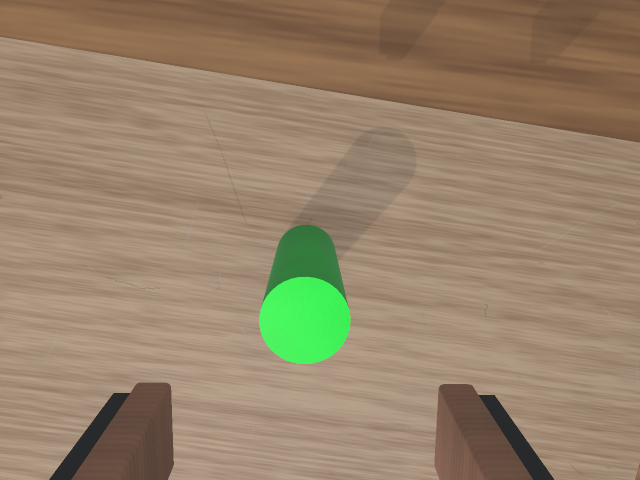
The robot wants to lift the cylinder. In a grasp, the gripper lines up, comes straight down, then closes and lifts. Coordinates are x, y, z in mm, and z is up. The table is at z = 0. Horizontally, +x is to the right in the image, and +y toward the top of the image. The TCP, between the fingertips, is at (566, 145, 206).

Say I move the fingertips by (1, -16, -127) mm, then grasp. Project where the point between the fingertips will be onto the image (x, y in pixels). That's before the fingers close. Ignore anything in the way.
(309, 309)

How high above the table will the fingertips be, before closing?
79 mm

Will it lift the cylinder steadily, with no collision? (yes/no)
yes

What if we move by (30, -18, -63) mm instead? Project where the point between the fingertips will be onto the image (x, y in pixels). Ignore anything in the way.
(402, 375)

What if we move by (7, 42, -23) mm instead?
(334, 202)

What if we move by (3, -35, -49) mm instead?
(316, 452)

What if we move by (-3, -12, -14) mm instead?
(294, 443)

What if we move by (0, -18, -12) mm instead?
(305, 471)
